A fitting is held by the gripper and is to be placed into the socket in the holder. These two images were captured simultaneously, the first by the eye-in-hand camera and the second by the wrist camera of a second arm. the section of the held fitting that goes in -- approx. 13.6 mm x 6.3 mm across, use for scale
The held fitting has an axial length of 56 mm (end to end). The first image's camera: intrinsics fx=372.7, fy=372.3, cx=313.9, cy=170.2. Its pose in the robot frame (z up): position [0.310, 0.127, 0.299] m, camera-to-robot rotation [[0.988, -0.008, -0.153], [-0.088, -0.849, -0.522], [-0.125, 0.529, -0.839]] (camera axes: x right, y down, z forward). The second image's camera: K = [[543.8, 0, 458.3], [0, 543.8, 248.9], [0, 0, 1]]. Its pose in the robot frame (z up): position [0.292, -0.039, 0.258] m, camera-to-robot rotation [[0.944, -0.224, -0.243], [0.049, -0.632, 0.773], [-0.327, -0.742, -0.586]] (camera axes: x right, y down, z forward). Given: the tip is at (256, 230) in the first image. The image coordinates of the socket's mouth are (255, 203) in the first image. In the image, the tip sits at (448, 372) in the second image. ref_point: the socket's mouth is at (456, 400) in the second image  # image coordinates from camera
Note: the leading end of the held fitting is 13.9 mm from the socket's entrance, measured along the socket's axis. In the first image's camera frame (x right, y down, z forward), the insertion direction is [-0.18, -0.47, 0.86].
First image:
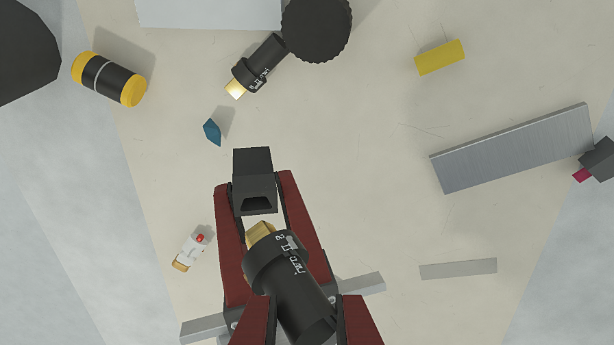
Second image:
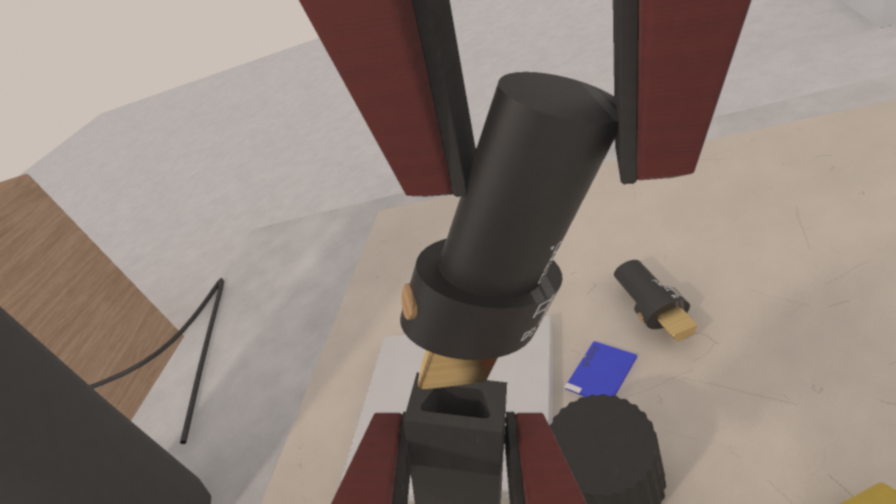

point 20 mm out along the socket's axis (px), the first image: (257, 230)
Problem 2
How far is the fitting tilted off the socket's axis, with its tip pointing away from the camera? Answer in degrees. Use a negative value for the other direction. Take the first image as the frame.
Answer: -1
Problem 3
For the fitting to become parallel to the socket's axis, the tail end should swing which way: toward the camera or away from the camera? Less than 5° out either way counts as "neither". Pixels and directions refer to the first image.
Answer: neither
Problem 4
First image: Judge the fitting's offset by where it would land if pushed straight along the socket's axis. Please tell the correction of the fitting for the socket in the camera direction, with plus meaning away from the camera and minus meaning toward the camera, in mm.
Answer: -4.3 mm
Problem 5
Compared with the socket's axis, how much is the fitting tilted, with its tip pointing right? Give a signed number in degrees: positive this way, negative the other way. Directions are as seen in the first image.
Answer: -17
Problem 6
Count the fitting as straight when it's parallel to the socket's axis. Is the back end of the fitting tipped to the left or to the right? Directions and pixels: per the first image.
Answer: right
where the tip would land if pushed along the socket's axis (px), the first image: (255, 211)
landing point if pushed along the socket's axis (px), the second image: (451, 417)
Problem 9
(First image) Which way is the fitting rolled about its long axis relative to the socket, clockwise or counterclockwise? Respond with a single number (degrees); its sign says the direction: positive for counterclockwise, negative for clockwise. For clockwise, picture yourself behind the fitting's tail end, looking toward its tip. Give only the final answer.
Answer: 27
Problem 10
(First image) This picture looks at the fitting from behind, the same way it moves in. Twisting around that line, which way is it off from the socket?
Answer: Counterclockwise.
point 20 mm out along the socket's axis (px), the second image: (454, 332)
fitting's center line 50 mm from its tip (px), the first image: (308, 318)
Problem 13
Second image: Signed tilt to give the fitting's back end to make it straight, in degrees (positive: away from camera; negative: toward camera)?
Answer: +4°
